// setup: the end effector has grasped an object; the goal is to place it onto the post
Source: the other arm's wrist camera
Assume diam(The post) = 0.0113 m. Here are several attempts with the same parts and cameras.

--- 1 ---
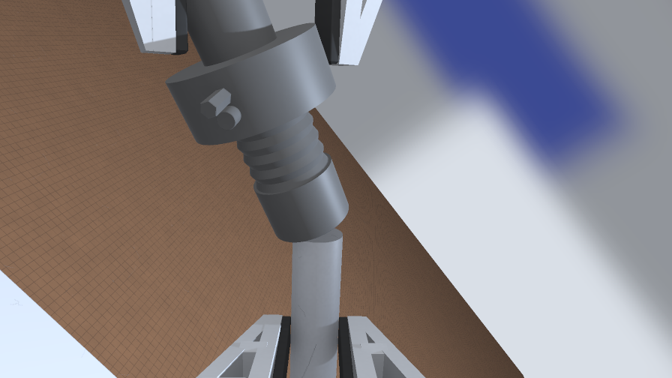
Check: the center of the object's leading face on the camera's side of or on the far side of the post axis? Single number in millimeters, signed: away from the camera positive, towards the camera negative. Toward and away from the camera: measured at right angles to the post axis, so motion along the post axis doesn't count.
-1
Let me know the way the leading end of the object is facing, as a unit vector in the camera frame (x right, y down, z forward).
[0.32, 0.84, 0.43]

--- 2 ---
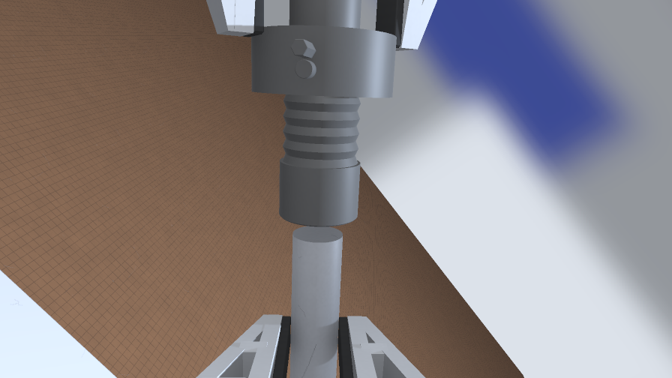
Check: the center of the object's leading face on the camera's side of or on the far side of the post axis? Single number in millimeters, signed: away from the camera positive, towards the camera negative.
0
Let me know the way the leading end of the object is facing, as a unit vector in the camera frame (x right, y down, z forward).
[-0.04, 0.97, 0.23]
